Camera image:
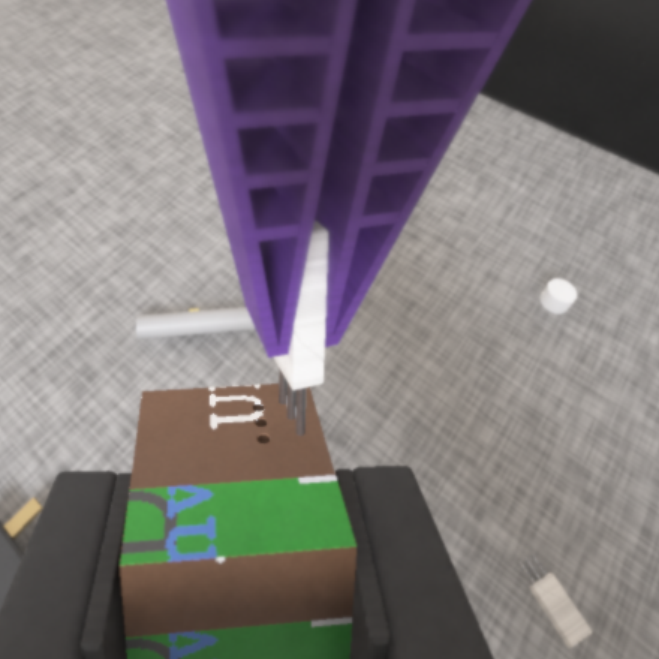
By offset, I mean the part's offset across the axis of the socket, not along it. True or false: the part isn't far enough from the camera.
True
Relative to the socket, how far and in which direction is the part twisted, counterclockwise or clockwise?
It's twisted 13° counterclockwise.
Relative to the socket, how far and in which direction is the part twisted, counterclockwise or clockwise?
It's twisted 13° counterclockwise.
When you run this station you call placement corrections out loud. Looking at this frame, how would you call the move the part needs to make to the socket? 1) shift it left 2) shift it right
1
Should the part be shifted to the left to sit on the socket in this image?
Yes
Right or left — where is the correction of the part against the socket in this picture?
Left
